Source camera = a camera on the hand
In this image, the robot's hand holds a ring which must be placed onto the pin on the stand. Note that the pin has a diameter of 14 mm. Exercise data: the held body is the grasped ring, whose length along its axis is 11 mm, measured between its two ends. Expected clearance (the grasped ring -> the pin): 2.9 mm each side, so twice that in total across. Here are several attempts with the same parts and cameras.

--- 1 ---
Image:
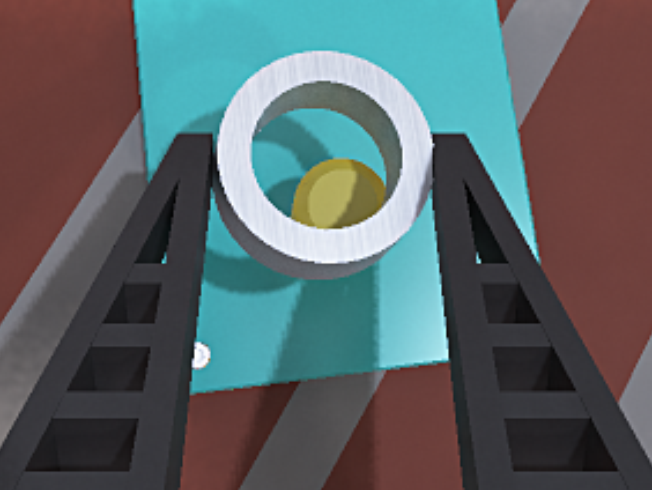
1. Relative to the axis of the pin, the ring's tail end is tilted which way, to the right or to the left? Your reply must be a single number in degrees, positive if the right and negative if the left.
+5
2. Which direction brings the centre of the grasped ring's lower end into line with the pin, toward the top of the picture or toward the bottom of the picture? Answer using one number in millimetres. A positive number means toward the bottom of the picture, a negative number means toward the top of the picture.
+2.5

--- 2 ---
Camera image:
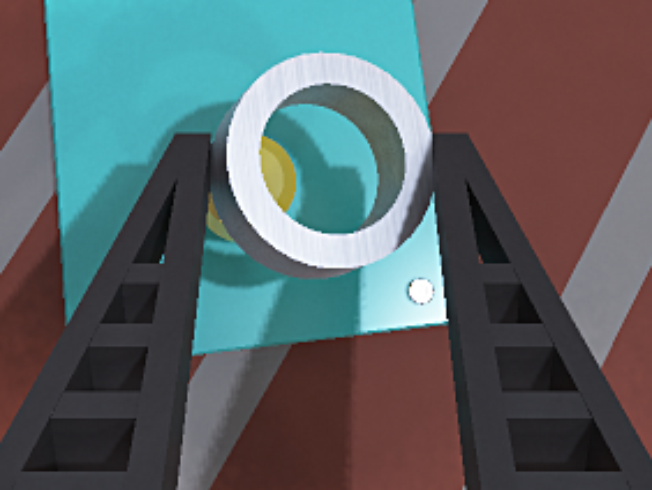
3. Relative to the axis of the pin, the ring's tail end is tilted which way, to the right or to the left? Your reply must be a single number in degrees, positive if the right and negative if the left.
+11
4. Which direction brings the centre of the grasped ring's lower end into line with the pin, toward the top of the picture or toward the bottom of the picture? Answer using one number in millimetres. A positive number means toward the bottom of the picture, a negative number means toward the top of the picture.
-0.3

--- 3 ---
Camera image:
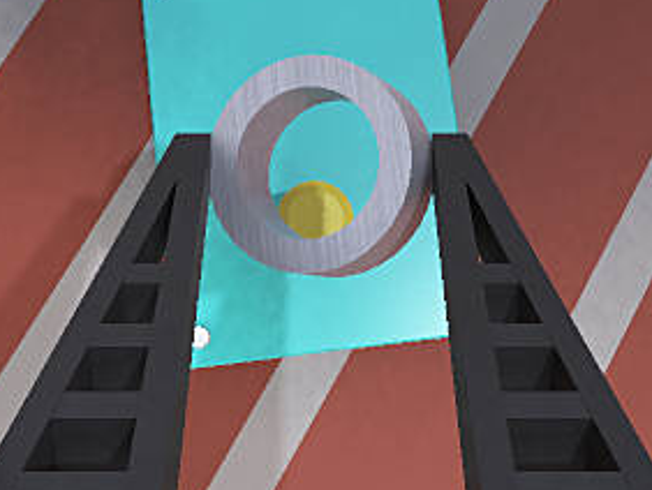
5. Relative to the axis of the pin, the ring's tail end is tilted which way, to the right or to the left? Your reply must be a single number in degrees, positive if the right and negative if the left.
-23
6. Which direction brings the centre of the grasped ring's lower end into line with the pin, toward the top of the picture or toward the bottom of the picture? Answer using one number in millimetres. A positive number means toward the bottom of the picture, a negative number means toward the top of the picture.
-0.2
